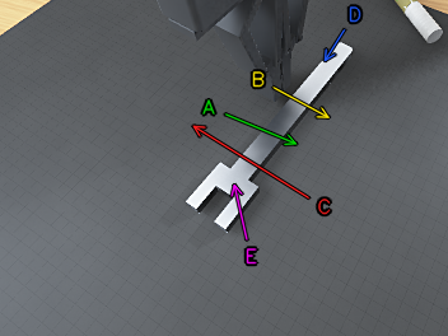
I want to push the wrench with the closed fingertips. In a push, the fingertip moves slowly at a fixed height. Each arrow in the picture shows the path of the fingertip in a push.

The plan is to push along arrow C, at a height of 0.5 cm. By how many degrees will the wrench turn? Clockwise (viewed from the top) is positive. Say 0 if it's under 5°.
39
